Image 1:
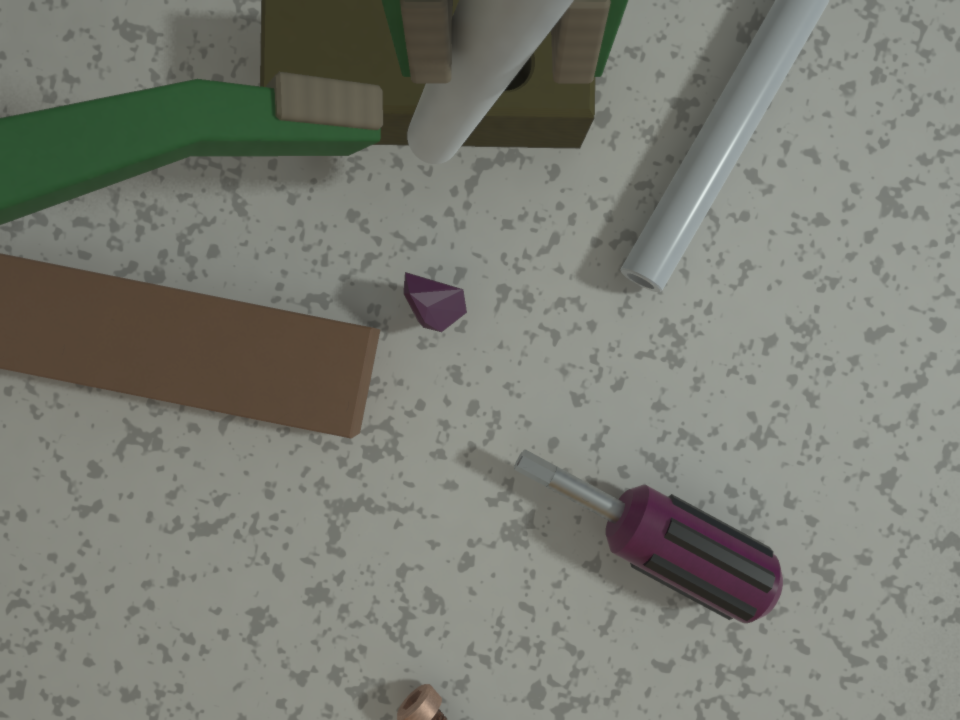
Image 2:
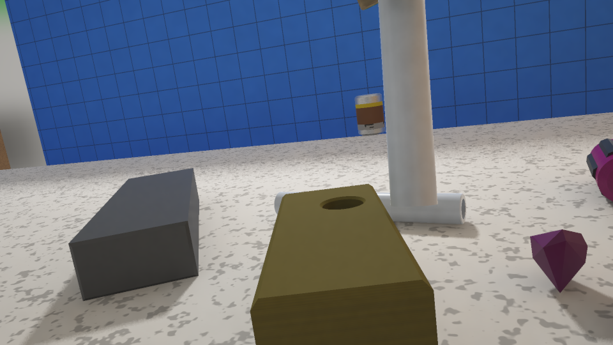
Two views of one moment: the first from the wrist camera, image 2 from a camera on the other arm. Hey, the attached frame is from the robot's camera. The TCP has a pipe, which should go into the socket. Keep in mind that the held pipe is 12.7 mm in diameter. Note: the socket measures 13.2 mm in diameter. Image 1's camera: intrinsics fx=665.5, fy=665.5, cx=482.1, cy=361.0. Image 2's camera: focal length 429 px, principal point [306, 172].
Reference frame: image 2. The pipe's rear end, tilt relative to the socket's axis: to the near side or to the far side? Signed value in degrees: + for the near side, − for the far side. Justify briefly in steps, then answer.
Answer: If it were straight, the pipe would be seen about 73° from end-on
It's seen about 86° from end-on
Its rear end leans 86 - 73 = 13° to the far side, so its tip points to the near side
So: -13
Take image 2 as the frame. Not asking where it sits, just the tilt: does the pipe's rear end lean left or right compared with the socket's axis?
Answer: Right
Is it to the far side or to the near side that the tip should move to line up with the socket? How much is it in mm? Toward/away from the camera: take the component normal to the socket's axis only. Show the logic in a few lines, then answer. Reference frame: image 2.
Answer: Image 2: tip at [413, 204], socket at [342, 202]
Image 1: tip at [433, 137], socket at [504, 62]
Let g be the gap along the axis, d the offset away from image 2's camera, and s the offset to the right in image 2
s ≈ 20.8 mm
In image 2 it looks -2.9 mm out along the axis: 0.96 g + 0.27 d - 0.02 s = -2.9
In image 1 it looks -15.8 mm across the axis (right is positive): 1.0 d - 0.06 s = -15.8
Solving: g = 1.5 mm, d = -14.6 mm
So: 14.6 mm to the far side
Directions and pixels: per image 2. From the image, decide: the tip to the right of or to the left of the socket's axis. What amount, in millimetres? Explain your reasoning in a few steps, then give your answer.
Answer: Tip at [413, 204], socket at [342, 202]
Gap along the axis ≈ 1.6 mm
Pushed straight in, it lands at [414, 210]
Its miss has a component of 70.4 px right
Scale that way ≈ 3.38 px/mm
Offset = 70.4 / 3.38 = 20.8 mm
So: 20.8 mm right
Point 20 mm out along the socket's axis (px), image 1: [507, 21]
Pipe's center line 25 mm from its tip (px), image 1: [450, 107]
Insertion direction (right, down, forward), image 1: [0.00, -0.01, 1.00]
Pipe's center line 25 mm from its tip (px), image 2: [408, 115]
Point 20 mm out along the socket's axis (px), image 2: [335, 140]
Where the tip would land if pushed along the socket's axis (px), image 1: [434, 139]
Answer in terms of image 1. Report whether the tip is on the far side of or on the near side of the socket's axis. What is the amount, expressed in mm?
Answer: 17.8 mm to the near side
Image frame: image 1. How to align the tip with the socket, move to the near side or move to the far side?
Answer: Far side
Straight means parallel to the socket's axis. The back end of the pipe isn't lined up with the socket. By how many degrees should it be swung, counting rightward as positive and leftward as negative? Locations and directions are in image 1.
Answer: -12°
